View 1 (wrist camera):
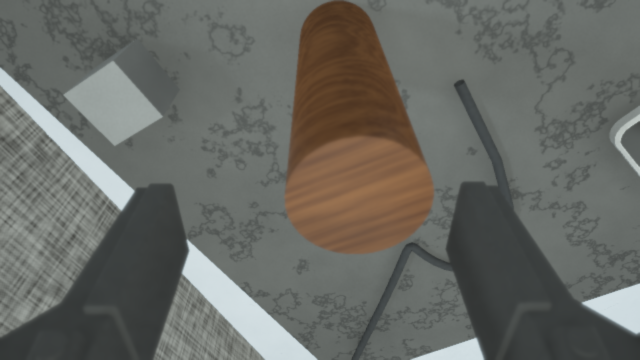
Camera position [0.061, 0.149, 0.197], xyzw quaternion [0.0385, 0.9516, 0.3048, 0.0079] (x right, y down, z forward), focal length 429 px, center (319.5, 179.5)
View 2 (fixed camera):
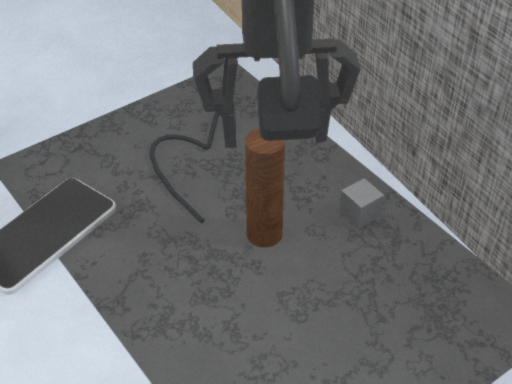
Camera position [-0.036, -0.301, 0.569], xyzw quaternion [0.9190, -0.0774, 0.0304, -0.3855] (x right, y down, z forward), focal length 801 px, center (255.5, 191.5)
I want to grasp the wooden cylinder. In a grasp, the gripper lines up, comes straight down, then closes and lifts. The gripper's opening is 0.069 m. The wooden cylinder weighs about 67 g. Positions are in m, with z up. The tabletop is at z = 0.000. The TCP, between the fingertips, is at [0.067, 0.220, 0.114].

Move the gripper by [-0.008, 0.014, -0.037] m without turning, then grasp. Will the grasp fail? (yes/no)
yes

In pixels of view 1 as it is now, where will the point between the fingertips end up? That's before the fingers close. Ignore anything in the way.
[344, 177]

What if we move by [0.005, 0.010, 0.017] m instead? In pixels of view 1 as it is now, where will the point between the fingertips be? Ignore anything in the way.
[299, 298]

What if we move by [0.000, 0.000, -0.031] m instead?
[317, 153]
